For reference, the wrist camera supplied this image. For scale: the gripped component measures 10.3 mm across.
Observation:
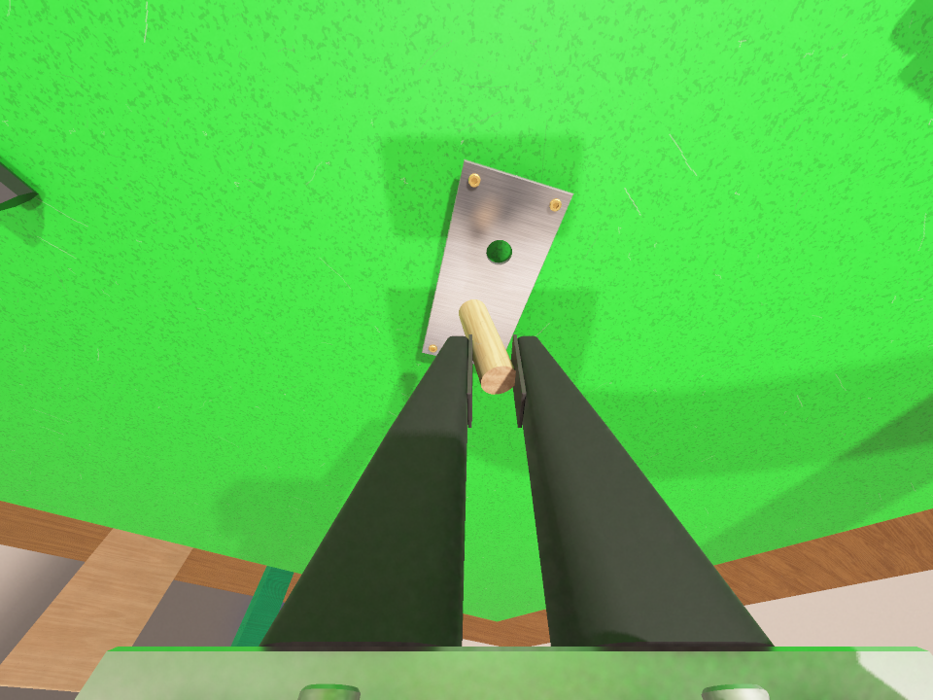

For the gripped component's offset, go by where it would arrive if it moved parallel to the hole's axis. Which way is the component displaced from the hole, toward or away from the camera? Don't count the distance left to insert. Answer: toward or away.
away

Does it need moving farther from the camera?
No.

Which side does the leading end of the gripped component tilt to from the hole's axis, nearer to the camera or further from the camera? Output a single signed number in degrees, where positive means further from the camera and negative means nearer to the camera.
2

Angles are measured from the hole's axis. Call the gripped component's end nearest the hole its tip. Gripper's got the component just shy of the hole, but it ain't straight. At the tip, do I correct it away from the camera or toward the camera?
Toward

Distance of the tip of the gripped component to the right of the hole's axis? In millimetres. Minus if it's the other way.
-10.8

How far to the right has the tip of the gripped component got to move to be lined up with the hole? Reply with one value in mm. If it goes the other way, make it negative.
10.8

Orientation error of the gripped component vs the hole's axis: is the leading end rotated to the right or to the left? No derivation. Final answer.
Left

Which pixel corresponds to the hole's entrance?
[499, 252]

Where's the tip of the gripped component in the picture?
[472, 312]

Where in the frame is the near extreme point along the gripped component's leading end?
[472, 299]

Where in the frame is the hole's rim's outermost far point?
[499, 264]

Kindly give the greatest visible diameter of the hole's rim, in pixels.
26 px

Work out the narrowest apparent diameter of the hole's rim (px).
25 px

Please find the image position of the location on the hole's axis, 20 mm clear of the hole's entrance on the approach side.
[500, 273]

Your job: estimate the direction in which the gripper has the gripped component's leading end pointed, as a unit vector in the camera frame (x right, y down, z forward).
[-0.21, -0.59, 0.78]

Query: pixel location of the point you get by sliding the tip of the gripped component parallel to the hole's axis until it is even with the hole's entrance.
[475, 264]

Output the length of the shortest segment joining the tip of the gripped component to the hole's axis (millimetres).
12.0 mm
